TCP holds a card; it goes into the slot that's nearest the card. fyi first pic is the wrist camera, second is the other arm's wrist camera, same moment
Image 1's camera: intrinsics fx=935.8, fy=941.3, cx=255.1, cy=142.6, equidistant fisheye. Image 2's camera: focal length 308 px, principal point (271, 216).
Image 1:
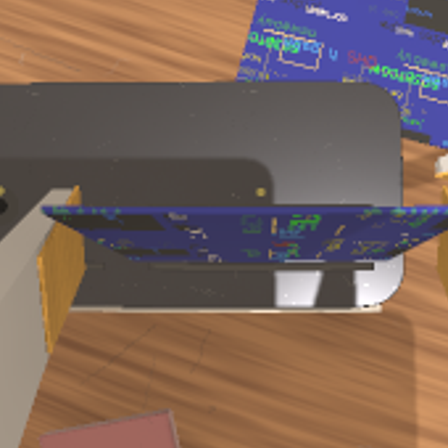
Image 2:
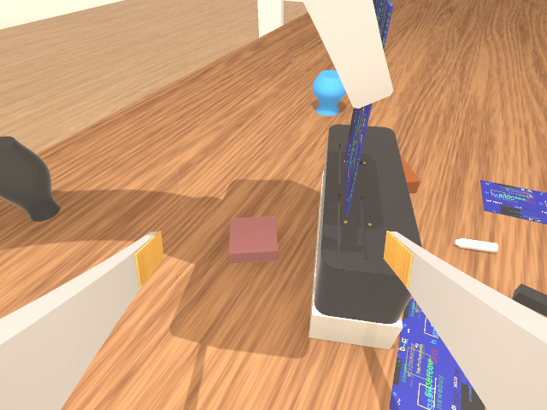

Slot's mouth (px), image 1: (260, 267)
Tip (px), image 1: (260, 259)
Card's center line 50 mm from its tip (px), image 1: (260, 237)
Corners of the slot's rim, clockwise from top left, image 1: (153, 264), (368, 263), (368, 269), (153, 269)
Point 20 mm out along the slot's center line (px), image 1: (260, 261)
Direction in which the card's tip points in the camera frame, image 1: [0.01, 0.19, 0.98]
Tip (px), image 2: (346, 182)
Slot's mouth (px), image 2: (339, 221)
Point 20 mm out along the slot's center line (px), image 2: (343, 196)
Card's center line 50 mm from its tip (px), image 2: (363, 91)
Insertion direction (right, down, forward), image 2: [0.02, 0.72, 0.70]
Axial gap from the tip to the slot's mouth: 30 mm
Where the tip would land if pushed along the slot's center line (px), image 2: (338, 221)
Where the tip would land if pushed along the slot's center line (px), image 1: (260, 267)
